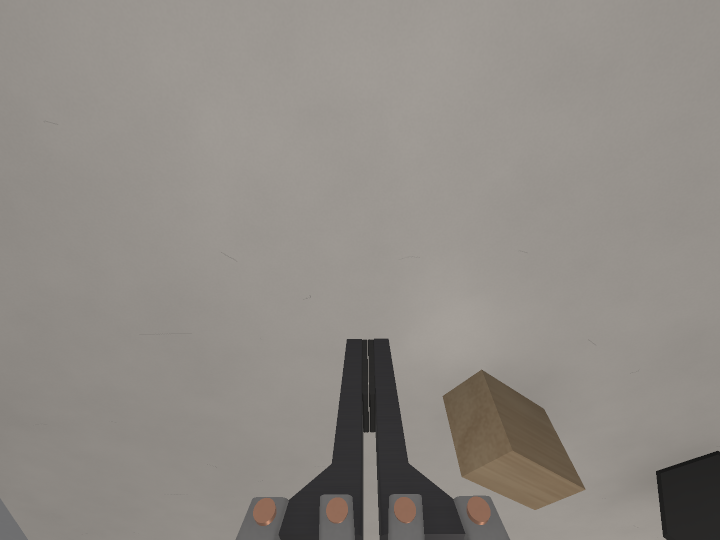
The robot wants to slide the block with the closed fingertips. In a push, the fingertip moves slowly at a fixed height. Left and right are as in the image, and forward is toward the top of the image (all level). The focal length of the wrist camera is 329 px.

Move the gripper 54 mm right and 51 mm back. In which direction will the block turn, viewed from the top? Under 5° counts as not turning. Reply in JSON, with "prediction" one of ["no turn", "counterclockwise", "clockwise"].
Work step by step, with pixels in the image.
The push goes from (368, 358) to (488, 439).
In the image, it goes mostly right.
The center of mass is at (507, 438). Projected to the push's height, it's at (514, 457).
The push's line passes through the center of mass.
Pushing right, through the center of mass, slides it with almost no turn.
Answer: {"prediction": "no turn"}

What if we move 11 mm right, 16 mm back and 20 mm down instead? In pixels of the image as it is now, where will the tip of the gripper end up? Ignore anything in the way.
(392, 349)

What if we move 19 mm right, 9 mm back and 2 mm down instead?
(416, 369)

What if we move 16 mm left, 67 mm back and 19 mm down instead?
(335, 420)

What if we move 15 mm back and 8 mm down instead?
(367, 369)
